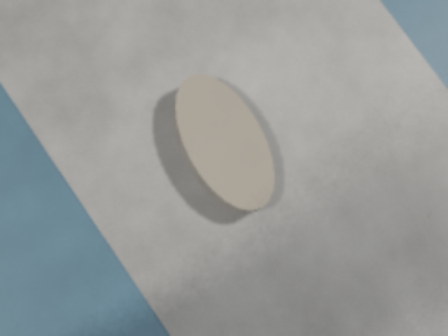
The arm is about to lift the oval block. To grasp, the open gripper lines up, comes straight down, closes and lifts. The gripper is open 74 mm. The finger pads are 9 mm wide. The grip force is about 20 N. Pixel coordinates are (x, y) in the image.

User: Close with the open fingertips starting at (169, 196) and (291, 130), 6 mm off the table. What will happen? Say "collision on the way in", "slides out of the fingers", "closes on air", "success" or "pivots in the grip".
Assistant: success
